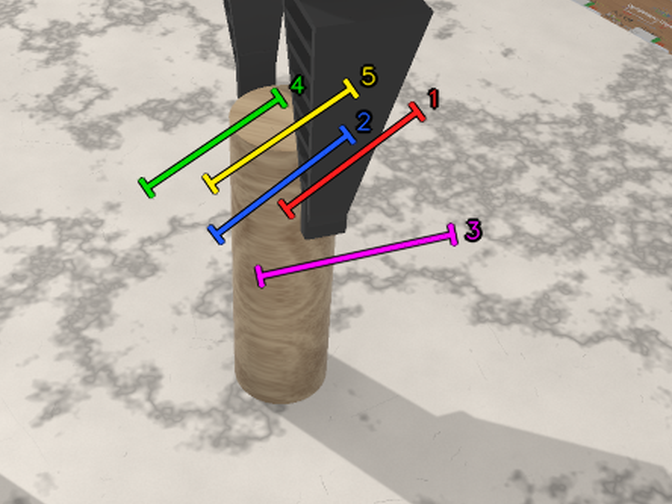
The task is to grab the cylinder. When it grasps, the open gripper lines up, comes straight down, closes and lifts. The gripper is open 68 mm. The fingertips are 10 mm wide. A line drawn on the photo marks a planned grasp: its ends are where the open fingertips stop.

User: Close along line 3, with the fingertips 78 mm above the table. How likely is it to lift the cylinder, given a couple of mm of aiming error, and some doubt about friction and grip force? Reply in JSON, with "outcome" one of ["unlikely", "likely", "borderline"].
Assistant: {"outcome": "unlikely"}
